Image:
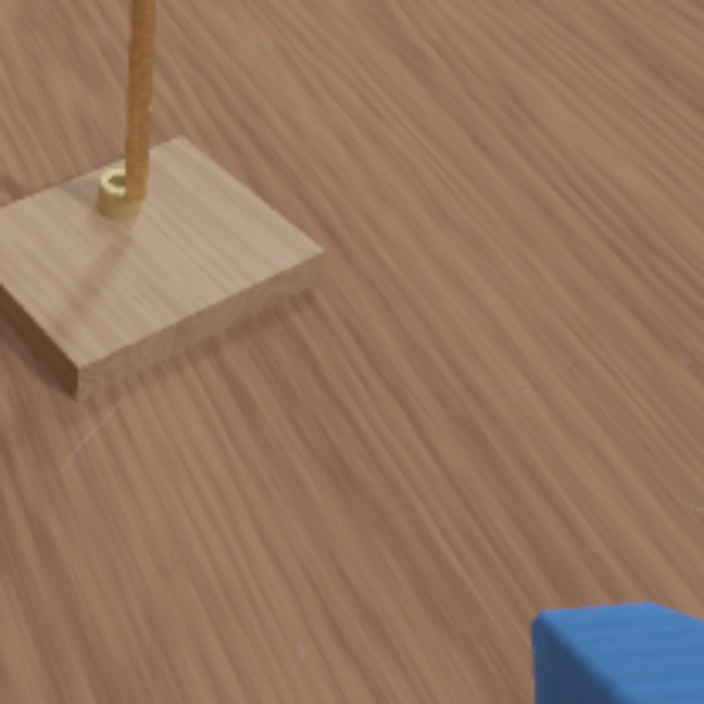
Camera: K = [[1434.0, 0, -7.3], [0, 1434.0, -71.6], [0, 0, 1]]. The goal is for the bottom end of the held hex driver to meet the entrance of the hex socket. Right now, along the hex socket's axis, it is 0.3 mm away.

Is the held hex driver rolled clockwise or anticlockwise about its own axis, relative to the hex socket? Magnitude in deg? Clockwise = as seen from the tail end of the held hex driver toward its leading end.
Hard to tell from this view: somewhere between 27° clockwise and 29° anticlockwise. A closer look or another angle would help.
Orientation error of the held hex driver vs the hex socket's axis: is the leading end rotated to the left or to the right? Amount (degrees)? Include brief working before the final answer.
Leading end at (135, 195)
30 mm back along its center line: (141, 61)
If it were straight, that would be at (150, 58)
The difference has a component of 8.9 px to the left
At about 5.84 px/mm, that's 8.9 / 5.84 = 1.5 mm
Its tail end leans asin(1.5 / 30) = 3° that way, so its leading end points to the right
Final answer: 3° right
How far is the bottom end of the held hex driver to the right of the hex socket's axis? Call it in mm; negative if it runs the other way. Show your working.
Leading end at (135, 195), hex socket at (121, 181)
Gap along the axis ≈ 0.3 mm
Pushed straight in, it lands at (135, 196)
Its miss has a component of 15.9 px to the right
Scale that way ≈ 5.47 px/mm
Offset = 15.9 / 5.47 = 2.9 mm
Final answer: 2.9
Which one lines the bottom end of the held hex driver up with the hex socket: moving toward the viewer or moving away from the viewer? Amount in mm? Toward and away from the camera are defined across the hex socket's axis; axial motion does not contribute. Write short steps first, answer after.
Leading end at (135, 195), hex socket at (121, 181)
Gap along the axis ≈ 0.3 mm
Pushed straight in, it lands at (135, 196)
Its miss has a component of 13.6 px toward the viewer
Scale that way ≈ 3.41 px/mm
Offset = 13.6 / 3.41 = 4.0 mm
Final answer: 4.0 mm away
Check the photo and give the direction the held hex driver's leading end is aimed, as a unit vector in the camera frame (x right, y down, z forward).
[0.02, 0.86, 0.51]
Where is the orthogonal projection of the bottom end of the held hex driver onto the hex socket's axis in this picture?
(121, 180)
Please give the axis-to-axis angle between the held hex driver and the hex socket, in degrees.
4
